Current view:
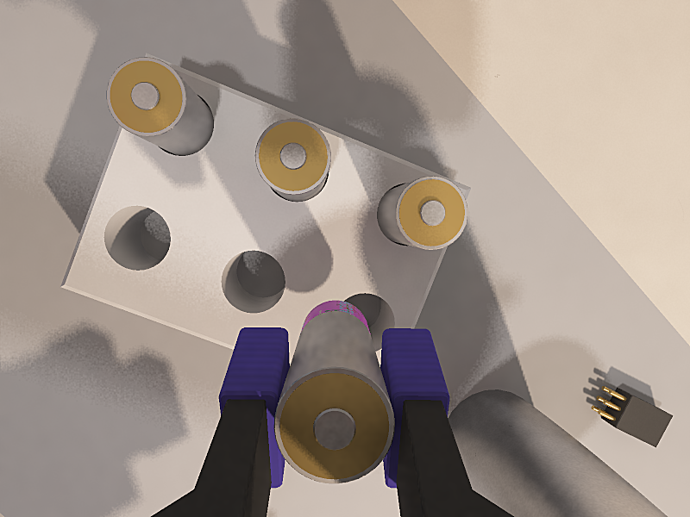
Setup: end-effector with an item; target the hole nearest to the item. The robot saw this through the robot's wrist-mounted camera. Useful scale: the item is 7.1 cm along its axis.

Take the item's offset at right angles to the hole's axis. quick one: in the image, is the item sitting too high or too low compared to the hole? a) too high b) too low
a

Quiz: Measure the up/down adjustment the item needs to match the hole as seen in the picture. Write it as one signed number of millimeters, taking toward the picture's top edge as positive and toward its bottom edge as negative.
-1 mm

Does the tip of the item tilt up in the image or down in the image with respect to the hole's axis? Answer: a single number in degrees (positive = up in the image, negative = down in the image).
0

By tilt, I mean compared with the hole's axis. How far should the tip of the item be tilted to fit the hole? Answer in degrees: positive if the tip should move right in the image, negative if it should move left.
-3°

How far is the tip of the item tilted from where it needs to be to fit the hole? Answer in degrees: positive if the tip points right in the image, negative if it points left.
+3°
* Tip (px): x=335, y=332
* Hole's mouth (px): x=364, y=323
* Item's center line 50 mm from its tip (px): x=334, y=387
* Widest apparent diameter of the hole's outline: 62 px
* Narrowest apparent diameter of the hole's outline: 60 px
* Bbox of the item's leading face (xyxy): [302, 300, 368, 365]
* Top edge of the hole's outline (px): x=364, y=293
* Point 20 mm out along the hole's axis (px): x=371, y=337
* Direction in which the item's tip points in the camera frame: [-0.02, -0.08, 1.00]
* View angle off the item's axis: 13 degrees

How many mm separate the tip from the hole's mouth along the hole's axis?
Hard to tell when looking along the axis: about 11 to 29 mm. A side view would help.
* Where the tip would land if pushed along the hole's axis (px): x=332, y=320
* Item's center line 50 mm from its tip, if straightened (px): x=347, y=386
